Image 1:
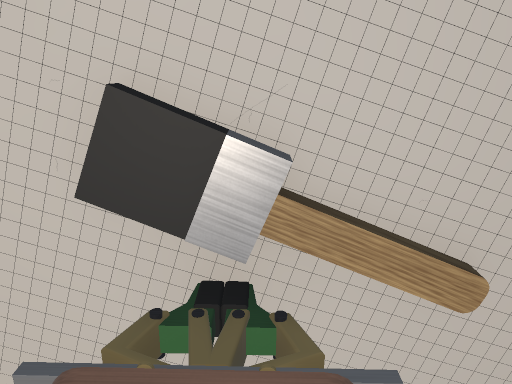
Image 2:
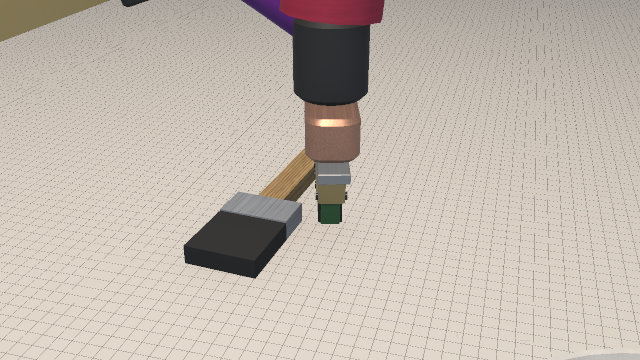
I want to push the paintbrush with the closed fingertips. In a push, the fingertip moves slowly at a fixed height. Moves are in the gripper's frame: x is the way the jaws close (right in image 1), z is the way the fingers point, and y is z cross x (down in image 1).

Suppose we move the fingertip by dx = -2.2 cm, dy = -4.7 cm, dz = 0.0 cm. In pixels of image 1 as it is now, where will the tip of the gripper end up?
(168, 189)

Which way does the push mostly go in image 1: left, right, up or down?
up

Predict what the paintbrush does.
It slides, and turns clockwise by about 15° (seen from above).
